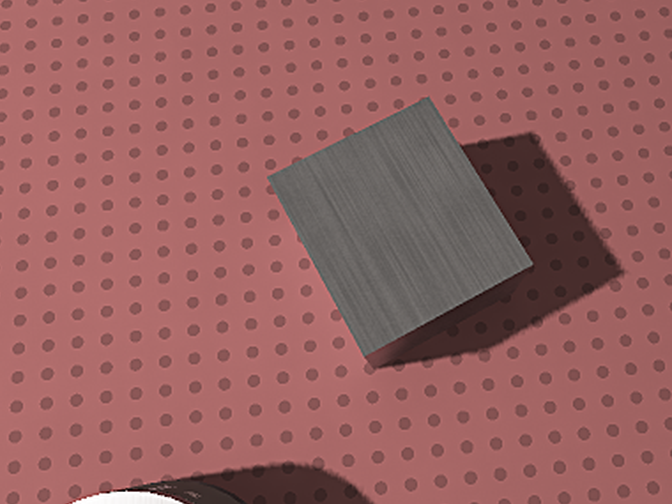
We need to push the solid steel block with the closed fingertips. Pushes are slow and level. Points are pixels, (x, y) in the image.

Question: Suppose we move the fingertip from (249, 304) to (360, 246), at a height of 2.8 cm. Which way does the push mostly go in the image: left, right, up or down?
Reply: right

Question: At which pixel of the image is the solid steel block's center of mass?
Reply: (400, 239)

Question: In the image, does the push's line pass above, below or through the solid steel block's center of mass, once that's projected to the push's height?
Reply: Through it

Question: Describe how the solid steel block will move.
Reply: It slides along with almost no turn.
